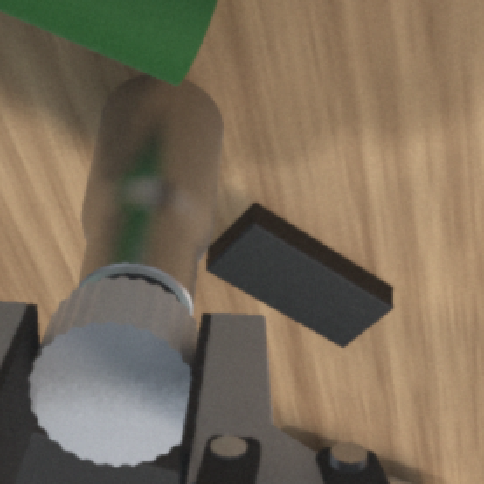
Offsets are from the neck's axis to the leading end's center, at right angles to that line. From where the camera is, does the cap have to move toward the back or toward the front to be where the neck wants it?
back
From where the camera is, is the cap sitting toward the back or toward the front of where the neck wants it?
front
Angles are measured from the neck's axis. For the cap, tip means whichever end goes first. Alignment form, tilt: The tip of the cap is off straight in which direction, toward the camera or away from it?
The tip is off straight by 19° away from the camera.
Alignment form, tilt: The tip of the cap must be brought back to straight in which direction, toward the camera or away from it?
The tip must be brought back 19° toward the camera.
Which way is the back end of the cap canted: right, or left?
It's canted left.
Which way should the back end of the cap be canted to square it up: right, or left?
It should be canted right.
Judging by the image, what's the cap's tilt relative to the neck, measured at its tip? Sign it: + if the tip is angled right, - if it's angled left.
2°
